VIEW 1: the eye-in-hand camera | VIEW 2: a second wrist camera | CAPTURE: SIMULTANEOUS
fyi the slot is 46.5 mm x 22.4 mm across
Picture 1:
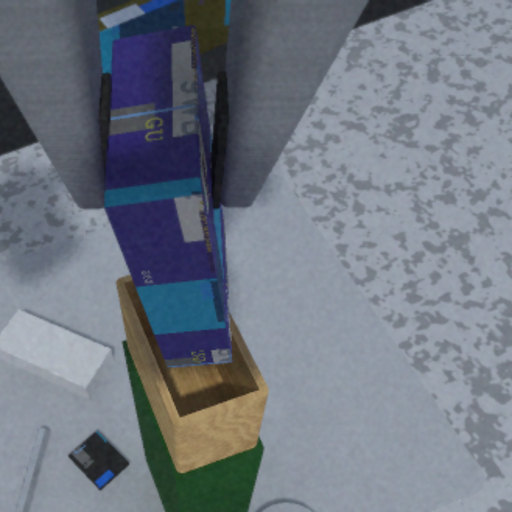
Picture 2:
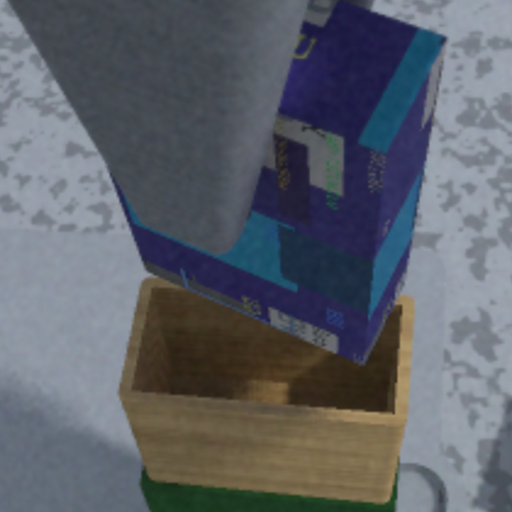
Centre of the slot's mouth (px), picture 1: [187, 333]
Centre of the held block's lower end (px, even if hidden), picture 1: [197, 296]
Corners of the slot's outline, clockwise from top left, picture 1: [123, 283], [194, 259], [259, 389], [179, 417]
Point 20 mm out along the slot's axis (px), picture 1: [186, 289]
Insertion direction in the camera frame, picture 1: [0.07, 0.47, 0.88]
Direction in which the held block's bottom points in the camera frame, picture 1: [0.20, 0.43, 0.88]
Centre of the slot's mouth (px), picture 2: [267, 347]
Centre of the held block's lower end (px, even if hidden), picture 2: [273, 279]
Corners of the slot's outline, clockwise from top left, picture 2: [151, 286], [402, 304], [394, 414], [130, 390]
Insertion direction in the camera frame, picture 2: [0.08, 0.42, 0.90]
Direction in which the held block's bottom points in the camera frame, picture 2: [0.10, 0.29, 0.95]
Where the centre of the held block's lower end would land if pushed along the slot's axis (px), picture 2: [276, 336]
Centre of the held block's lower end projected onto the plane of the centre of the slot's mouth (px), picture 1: [197, 333]

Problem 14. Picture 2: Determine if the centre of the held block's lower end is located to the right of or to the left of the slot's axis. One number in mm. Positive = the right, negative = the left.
1.6

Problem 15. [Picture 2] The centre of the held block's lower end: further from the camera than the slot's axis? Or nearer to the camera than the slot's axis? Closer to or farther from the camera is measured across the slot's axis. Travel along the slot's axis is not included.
Further

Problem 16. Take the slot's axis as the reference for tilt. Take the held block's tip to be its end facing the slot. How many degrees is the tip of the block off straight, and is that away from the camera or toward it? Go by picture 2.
8°, away from the camera

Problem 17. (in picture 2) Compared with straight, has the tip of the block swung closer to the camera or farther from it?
farther

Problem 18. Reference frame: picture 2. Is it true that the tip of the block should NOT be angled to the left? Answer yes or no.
no

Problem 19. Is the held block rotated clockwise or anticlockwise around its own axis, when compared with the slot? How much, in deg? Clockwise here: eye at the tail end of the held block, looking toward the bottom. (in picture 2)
Clockwise, 20°

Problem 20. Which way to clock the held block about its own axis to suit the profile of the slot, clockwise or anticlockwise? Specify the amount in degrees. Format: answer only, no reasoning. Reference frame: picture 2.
Anticlockwise, 20°

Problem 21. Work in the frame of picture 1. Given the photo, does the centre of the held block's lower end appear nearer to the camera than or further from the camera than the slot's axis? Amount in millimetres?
Nearer, 0.2 mm

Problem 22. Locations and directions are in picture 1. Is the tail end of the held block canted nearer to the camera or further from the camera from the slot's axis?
Nearer

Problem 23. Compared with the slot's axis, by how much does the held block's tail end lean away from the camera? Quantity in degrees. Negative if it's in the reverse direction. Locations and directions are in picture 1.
-3
